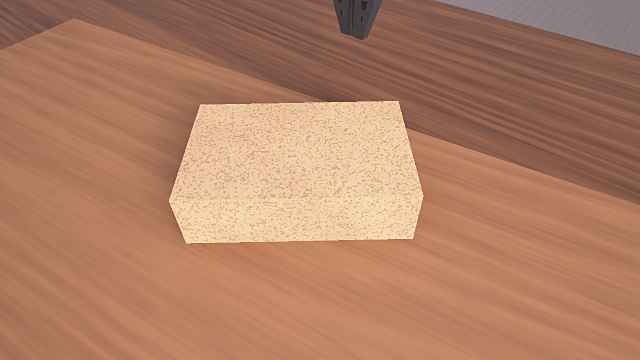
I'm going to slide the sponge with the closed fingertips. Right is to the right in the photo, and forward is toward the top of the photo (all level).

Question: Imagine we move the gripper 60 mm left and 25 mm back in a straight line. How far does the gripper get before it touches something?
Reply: All the way
